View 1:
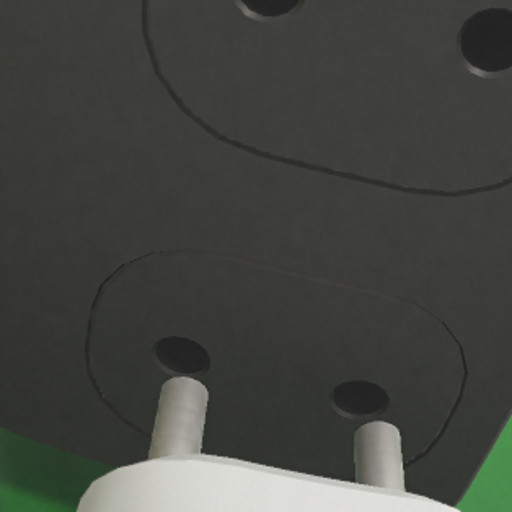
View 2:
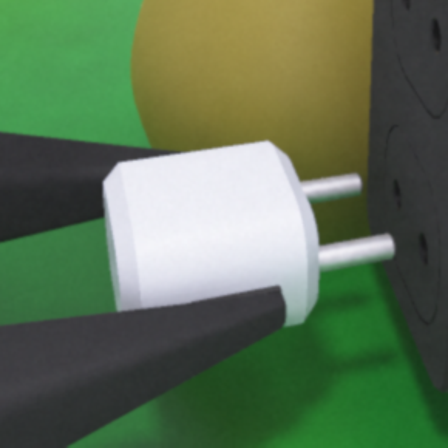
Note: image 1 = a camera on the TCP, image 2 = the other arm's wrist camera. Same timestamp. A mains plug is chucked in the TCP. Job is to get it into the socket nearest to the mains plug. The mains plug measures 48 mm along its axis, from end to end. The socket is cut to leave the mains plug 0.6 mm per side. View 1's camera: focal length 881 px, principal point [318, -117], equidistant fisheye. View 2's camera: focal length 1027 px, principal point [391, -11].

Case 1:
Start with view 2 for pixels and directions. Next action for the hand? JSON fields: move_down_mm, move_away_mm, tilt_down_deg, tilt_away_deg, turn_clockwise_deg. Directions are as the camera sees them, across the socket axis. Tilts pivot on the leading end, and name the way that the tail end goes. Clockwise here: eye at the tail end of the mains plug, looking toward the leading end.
{"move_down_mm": 2.1, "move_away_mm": 3.2, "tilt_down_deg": -3, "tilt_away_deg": 4, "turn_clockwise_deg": -5}
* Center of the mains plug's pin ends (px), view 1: [282, 412]
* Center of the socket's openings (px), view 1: [270, 381]
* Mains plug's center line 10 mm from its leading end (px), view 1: [279, 493]
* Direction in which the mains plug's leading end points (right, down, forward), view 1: [0.00, -0.26, 0.97]
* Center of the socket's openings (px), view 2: [409, 221]
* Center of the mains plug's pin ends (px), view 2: [375, 213]
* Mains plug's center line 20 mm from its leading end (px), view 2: [272, 231]
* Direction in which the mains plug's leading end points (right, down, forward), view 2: [0.94, -0.09, 0.33]
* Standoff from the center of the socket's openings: 7.3 mm
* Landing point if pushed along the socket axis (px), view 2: [412, 209]
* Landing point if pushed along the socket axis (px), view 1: [291, 362]
